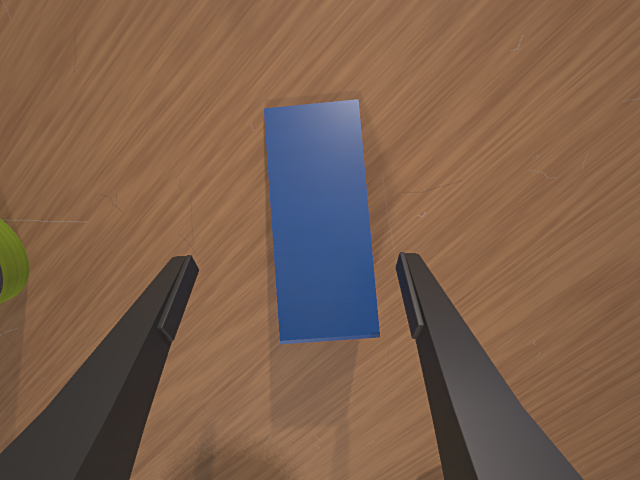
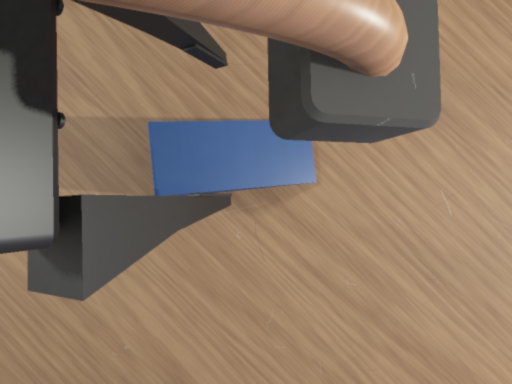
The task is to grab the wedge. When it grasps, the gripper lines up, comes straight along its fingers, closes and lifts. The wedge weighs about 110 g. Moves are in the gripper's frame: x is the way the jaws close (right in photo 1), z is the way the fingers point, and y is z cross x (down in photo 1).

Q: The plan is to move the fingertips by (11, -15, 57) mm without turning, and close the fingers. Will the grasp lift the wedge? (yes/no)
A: no

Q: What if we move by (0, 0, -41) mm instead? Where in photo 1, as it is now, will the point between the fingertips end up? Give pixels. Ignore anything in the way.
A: (287, 379)

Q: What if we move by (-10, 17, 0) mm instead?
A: (275, 286)

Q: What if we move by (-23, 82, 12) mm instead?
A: (270, 331)

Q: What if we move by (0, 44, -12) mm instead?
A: (302, 343)

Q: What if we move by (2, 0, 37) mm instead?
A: (304, 197)

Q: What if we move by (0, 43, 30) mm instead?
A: (306, 268)

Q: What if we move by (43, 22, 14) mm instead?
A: (396, 265)
